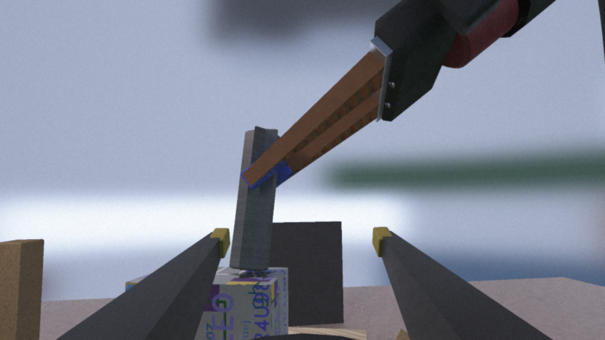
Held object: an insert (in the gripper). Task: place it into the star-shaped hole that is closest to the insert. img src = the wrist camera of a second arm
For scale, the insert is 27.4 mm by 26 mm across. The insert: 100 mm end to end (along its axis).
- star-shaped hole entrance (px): (252, 274)
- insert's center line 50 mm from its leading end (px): (257, 198)
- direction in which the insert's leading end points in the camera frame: [-0.08, 0.97, -0.23]
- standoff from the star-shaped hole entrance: 3 mm
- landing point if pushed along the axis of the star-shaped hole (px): (249, 274)
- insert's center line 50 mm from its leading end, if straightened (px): (249, 197)

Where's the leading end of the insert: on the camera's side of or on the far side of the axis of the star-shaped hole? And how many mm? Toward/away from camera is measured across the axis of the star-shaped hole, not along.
Can't tell exactly from this view: probably between 7 mm to the camera's side and 8 mm to the far side. A closer look or another angle would help.

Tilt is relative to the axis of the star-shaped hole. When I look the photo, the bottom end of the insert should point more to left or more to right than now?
right

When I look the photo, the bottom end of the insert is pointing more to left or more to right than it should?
left

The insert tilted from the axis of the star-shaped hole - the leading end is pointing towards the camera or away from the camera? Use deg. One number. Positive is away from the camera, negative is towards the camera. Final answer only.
-7
